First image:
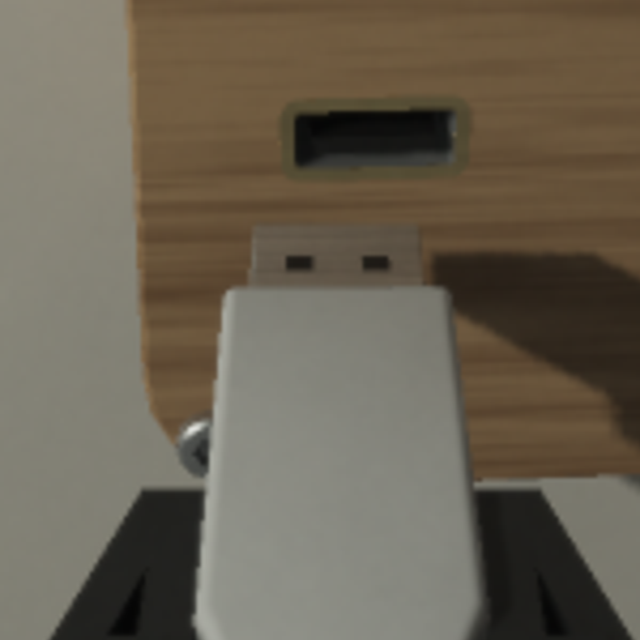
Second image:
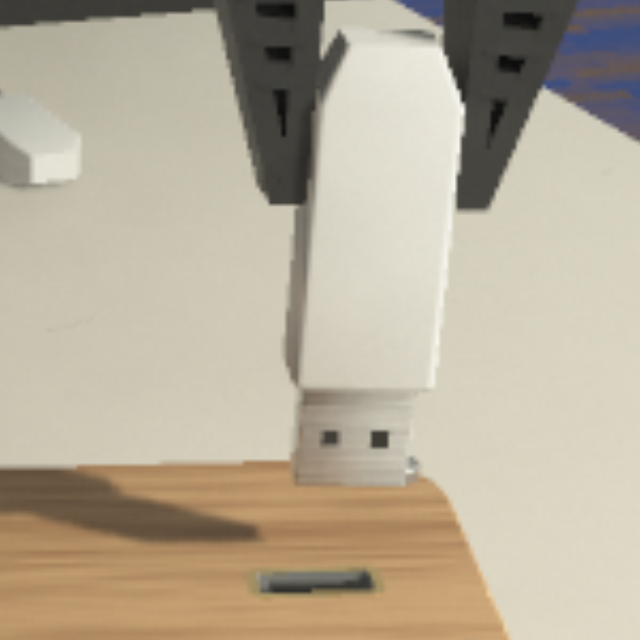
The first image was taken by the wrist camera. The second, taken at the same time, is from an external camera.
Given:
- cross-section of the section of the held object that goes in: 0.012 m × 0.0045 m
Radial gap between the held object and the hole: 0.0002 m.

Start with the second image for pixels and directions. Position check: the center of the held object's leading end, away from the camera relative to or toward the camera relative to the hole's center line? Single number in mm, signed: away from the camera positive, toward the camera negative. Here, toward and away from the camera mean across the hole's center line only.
+3.8

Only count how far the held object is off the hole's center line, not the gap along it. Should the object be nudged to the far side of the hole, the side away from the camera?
No
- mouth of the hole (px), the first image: x=375, y=138
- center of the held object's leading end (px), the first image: x=336, y=249
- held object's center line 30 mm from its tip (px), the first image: x=340, y=516
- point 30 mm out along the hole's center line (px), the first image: x=410, y=364
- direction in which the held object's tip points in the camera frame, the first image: [-0.01, -0.35, 0.94]
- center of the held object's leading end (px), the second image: x=347, y=478
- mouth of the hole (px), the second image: x=315, y=582
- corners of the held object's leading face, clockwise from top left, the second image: x=289, y=468, x=398, y=470, x=405, y=488, x=294, y=486
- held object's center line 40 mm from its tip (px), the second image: x=382, y=120
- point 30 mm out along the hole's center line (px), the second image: x=325, y=321
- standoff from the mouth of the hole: 10.7 mm
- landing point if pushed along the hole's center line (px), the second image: x=343, y=567
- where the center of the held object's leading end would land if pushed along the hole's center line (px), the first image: x=329, y=177

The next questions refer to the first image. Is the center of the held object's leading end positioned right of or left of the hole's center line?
left
